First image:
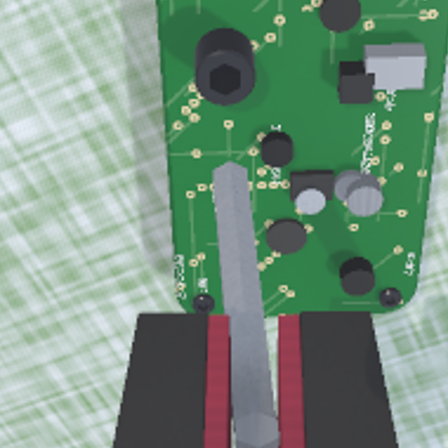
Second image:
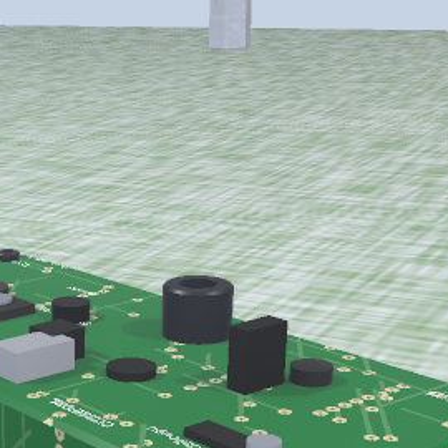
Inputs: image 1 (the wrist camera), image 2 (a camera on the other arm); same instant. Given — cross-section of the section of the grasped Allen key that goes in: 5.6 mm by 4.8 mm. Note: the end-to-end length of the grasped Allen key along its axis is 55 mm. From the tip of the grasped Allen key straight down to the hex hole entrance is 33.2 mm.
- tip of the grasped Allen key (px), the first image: (229, 176)
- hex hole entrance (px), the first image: (225, 79)
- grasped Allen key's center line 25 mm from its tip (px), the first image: (241, 290)
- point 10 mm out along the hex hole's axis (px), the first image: (226, 113)
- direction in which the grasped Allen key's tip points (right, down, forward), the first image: [-0.05, -0.74, 0.67]
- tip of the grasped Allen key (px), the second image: (229, 48)
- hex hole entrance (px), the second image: (198, 283)
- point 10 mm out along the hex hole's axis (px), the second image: (200, 215)
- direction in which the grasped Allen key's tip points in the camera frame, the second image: [0.07, 0.93, 0.36]
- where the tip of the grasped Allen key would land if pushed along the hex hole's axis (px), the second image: (219, 289)
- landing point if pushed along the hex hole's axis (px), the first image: (225, 55)
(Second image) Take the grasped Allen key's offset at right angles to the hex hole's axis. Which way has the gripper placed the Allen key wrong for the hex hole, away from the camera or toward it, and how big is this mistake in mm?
Toward the camera, 3 mm.
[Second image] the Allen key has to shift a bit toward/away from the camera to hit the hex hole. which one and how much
away, 3 mm
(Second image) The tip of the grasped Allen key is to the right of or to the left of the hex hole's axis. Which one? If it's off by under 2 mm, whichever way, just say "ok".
right
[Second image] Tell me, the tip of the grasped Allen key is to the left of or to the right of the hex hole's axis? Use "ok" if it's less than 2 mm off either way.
right
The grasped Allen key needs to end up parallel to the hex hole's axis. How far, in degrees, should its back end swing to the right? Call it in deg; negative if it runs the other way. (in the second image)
1
